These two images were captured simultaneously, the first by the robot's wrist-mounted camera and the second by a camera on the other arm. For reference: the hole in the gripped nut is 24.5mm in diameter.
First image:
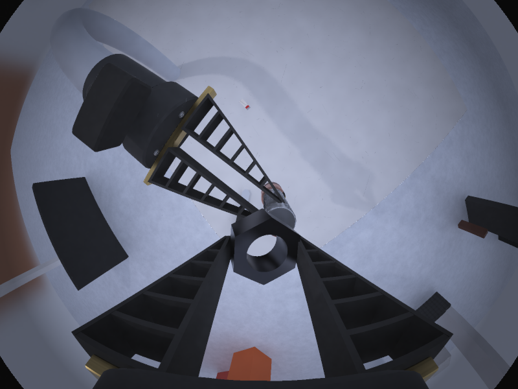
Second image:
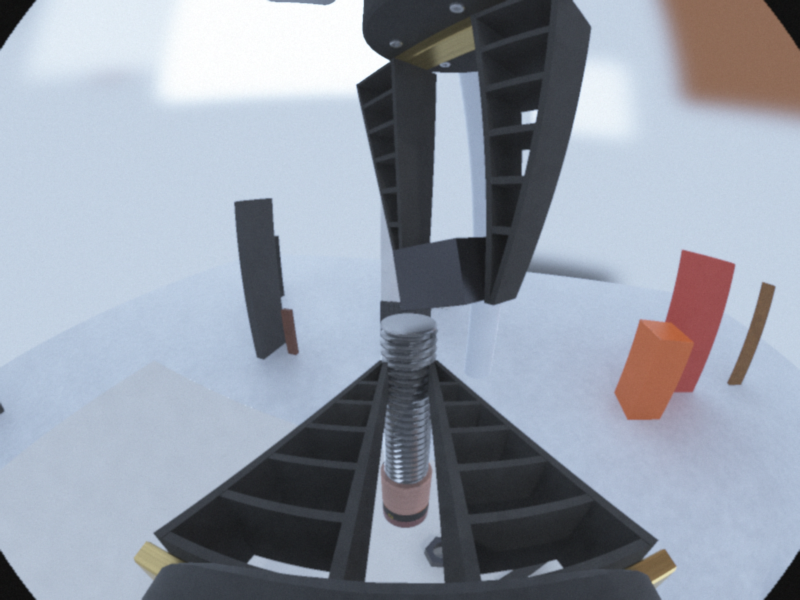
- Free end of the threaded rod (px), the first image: (280, 222)
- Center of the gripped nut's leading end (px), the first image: (259, 240)
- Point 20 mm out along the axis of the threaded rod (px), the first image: (282, 233)
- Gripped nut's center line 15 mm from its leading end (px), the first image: (265, 250)
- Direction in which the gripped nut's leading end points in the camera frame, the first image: [-0.24, -0.18, 0.95]
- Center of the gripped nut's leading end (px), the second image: (451, 300)
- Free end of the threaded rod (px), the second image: (408, 322)
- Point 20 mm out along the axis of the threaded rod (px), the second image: (409, 273)
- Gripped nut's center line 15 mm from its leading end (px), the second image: (446, 260)
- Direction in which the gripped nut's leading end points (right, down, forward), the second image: [0.15, 0.99, 0.06]
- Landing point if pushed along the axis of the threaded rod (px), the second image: (450, 327)
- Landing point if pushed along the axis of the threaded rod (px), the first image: (259, 234)
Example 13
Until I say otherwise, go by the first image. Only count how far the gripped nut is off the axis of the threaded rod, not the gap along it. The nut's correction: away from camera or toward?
Toward the camera.
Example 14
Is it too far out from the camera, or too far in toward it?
Too far out from the camera, 7 mm.
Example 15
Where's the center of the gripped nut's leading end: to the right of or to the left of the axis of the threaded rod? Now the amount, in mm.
15 mm left
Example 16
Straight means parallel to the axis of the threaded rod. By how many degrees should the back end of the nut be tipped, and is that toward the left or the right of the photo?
15°, toward the left.
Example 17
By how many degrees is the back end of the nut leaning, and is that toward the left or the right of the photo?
15°, toward the right.
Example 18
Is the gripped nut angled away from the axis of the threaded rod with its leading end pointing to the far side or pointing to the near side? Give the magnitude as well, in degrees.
2 degrees to the near side
